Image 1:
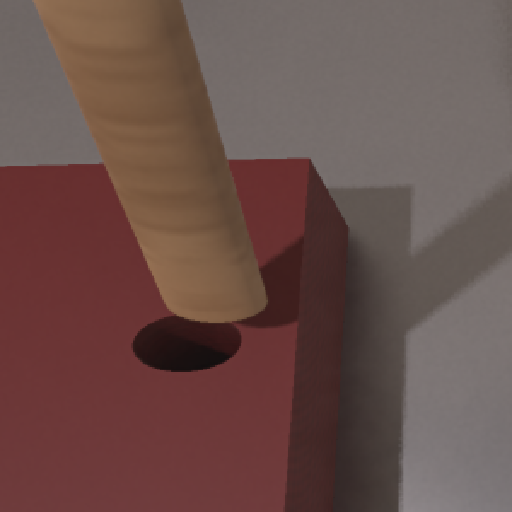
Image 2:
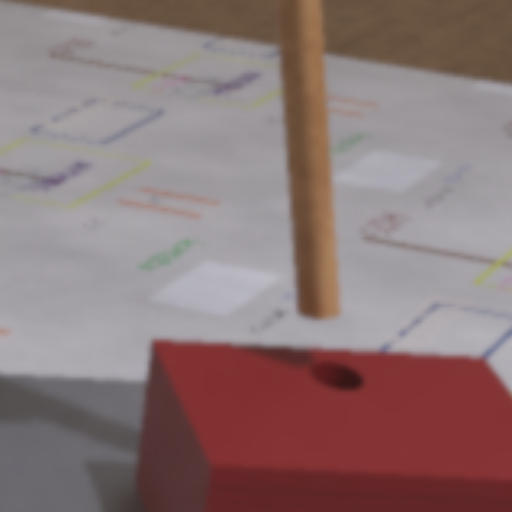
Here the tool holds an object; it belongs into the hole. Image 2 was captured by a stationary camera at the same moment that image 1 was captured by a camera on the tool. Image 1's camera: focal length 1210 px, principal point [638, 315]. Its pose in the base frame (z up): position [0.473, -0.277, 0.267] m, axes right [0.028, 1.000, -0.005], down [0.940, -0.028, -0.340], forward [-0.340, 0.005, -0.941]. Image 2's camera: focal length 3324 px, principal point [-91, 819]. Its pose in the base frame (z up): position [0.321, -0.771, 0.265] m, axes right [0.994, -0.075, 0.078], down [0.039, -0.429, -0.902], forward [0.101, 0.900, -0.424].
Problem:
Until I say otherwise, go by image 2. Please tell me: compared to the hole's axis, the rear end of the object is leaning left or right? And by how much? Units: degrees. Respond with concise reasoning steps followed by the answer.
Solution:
Bottom at [318, 312]
30 mm back along its center line: [304, 97]
If it were straight, that would be at [347, 100]
The difference has a component of 43.4 px left
At about 7.34 px/mm, that's 43.4 / 7.34 = 5.9 mm
Its rear end leans asin(5.9 / 30) = 11° that way, so its bottom points right
Final answer: Left, 11°
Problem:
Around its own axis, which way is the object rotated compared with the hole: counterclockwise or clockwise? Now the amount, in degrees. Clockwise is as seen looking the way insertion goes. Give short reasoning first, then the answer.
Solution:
Across its bottom, its midline runs from [298, 314] to [339, 309]
Matched to the hole, that would run from [298, 314] to [339, 309]
So it's rolled about 0°
Final answer: 0°
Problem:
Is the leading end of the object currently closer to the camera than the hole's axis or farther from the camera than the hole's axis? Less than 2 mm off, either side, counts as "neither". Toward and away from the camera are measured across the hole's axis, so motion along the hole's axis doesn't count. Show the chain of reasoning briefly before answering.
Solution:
Image 2: bottom at [318, 312], hole at [336, 375]
Image 1: bottom at [216, 300], hole at [187, 342]
Let g be the gap along the axis, d the offset away from image 2's camera, and s the offset to the right in image 2
s ≈ -3.7 mm
In image 2 it looks 8.5 mm out along the axis: 0.96 g + 0.29 d = 8.5
In image 1 it looks 1.1 mm out along the axis: 0.46 g - 0.78 d - 0.43 s = 1.1
Solving: g = 7.4 mm, d = 5.0 mm
Final answer: Farther
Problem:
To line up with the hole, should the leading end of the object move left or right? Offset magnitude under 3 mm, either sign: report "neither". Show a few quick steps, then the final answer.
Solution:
Bottom at [318, 312], hole at [336, 375]
Gap along the axis ≈ 7.4 mm
Pushed straight in, it lands at [312, 362]
Its miss has a component of 26.5 px left
Scale that way ≈ 7.16 px/mm
Offset = 26.5 / 7.16 = 3.7 mm
Final answer: Right
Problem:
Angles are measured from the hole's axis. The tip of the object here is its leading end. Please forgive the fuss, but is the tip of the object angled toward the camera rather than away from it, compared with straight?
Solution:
Yes
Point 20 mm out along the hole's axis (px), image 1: [119, 281]
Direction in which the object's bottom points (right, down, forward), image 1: [-0.12, 0.50, 0.86]
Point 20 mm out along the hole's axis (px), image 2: [356, 237]
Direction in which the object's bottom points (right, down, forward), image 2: [0.11, 0.94, 0.32]
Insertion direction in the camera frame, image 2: [-0.08, 0.90, 0.42]
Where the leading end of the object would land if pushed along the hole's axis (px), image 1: [236, 321]
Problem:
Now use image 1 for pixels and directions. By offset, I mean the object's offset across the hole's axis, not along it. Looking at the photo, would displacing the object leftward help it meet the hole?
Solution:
Yes
